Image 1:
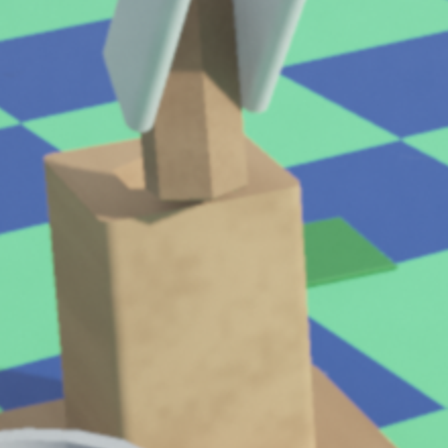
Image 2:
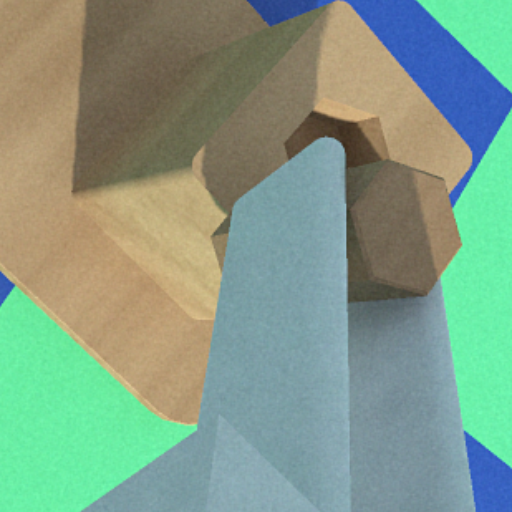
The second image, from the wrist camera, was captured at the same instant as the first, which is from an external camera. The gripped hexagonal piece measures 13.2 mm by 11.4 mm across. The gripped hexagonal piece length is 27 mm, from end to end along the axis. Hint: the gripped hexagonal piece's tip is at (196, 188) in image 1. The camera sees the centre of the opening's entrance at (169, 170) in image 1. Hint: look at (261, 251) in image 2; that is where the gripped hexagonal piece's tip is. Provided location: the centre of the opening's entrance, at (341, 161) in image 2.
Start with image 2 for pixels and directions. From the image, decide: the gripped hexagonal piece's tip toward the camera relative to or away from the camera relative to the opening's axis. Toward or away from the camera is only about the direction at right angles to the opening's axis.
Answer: Toward
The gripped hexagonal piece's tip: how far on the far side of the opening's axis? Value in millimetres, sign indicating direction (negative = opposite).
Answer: -13
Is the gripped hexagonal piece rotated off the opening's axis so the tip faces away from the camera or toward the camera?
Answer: Toward
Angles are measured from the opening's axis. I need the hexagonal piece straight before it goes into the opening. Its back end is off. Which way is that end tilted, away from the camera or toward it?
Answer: Away from the camera.
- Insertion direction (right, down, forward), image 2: [-0.50, 0.02, 0.87]
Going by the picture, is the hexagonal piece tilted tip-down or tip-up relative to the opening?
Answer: tip-down
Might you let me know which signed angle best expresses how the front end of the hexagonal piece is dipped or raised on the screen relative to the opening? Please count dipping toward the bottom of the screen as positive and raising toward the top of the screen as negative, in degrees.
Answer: +2°
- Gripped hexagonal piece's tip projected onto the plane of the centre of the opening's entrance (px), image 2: (249, 252)
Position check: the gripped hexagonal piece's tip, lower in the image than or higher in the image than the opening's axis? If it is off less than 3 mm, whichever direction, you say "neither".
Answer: Lower
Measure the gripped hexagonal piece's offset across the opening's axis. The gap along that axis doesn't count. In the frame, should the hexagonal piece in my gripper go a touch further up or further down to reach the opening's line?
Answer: up
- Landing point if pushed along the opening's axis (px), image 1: (197, 209)
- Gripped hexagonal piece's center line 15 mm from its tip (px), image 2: (337, 239)
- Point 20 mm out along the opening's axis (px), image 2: (439, 143)
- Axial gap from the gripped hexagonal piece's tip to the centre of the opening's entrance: 3 mm
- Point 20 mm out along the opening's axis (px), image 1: (158, 24)
